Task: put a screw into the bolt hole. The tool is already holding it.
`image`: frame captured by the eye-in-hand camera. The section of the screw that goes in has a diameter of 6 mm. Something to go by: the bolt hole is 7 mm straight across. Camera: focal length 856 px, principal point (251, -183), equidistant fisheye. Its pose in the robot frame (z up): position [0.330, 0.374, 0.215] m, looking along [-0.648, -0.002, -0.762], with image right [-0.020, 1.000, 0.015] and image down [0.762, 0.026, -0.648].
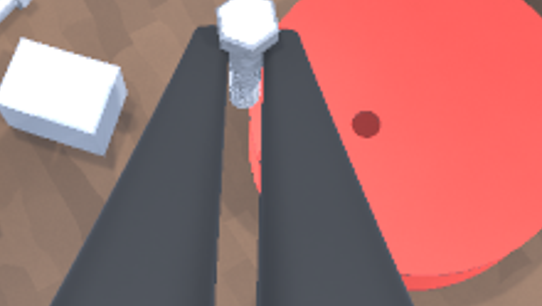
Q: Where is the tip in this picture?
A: (244, 95)
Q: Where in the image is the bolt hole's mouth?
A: (366, 124)
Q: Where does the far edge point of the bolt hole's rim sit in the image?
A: (368, 110)
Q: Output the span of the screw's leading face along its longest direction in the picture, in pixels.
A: 29 px
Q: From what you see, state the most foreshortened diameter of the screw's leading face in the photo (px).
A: 27 px
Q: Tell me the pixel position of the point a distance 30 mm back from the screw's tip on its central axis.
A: (246, 35)
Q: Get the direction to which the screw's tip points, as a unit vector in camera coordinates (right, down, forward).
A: [-0.02, 0.62, 0.78]
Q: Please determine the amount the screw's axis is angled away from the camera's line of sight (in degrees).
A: 20°
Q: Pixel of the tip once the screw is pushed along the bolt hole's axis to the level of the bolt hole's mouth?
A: (243, 145)
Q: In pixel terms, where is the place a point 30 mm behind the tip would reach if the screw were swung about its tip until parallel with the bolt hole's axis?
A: (245, 29)
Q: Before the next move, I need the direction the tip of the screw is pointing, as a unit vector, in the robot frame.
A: [-0.04, -0.01, -1.00]
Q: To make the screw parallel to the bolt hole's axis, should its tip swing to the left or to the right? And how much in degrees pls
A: Right, 1°
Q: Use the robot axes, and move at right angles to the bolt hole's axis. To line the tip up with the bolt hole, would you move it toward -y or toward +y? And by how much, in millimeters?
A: +y, 29 mm
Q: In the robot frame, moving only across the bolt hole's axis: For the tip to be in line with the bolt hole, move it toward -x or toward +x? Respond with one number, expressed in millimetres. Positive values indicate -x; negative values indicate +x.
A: +6
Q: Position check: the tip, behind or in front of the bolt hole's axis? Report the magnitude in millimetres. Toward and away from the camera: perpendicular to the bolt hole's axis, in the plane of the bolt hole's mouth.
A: In front, 11 mm
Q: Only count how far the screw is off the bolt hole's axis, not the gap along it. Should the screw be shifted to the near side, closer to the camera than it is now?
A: No
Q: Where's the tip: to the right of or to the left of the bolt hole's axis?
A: Left
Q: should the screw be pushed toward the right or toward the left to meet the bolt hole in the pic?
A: toward the right
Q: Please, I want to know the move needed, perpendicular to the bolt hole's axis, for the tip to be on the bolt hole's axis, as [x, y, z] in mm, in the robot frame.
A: [-5.7, 28.6, 0.0]
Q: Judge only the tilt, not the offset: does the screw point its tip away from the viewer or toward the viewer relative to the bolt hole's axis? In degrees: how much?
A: Away, 2°
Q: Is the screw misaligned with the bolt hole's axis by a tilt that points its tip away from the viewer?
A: Yes
